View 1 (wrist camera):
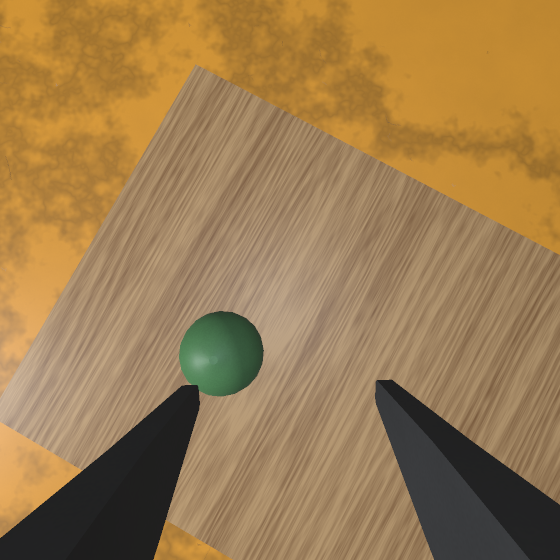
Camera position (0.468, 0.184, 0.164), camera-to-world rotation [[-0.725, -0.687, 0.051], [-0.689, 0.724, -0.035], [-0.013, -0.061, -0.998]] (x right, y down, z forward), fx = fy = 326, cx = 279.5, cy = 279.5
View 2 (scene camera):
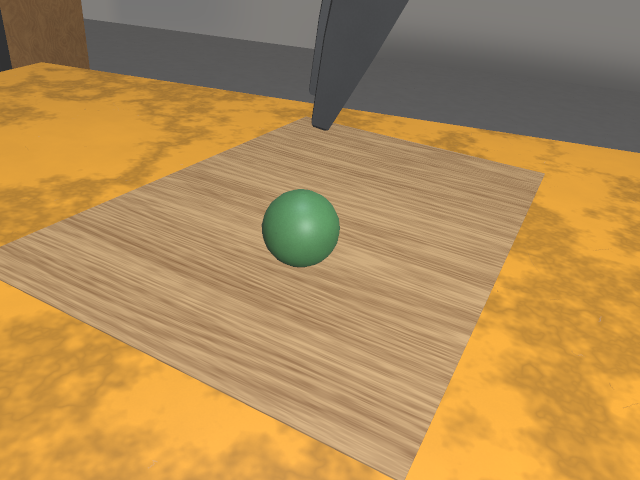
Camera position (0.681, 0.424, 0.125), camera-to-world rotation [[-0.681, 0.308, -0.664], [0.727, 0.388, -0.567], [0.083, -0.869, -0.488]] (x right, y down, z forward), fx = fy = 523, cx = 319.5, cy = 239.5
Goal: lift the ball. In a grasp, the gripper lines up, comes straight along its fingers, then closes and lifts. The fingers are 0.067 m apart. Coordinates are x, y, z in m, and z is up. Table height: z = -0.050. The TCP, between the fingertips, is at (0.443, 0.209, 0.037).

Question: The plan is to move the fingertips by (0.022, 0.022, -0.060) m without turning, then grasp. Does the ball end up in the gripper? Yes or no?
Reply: Yes

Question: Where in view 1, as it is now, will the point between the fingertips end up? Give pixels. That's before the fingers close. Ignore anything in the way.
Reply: (231, 364)
